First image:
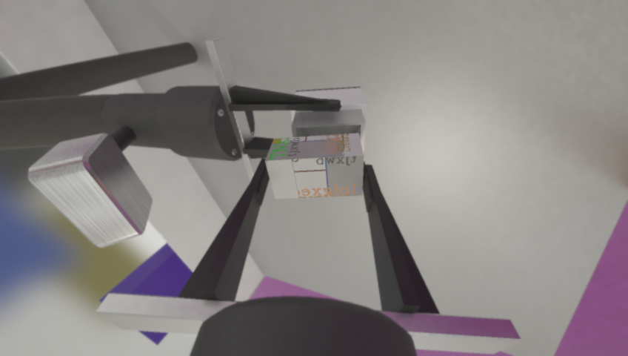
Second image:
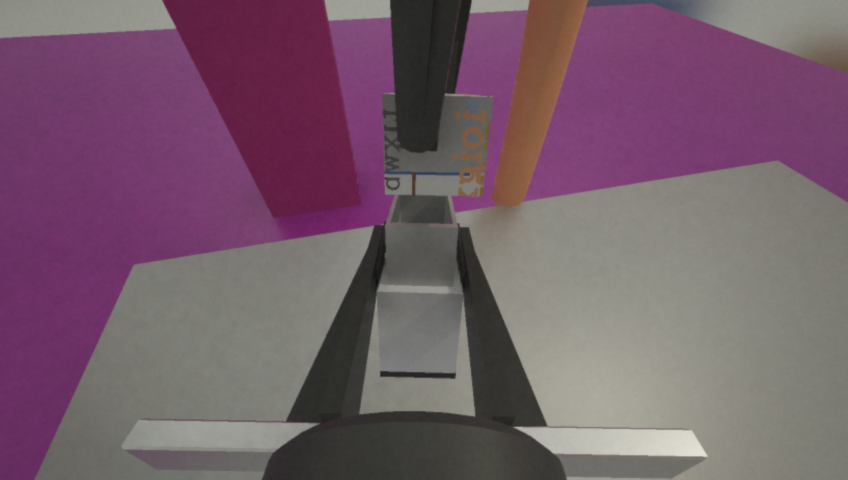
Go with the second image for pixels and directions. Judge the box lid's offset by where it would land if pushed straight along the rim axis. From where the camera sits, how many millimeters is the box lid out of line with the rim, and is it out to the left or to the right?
3 mm, to the right
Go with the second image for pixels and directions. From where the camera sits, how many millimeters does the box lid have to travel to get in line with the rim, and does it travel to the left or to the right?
3 mm, to the left
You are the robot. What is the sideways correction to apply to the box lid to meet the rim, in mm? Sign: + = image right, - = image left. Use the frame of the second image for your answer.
-3 mm
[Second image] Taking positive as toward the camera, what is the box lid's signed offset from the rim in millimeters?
+7 mm
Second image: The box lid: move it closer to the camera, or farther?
Farther
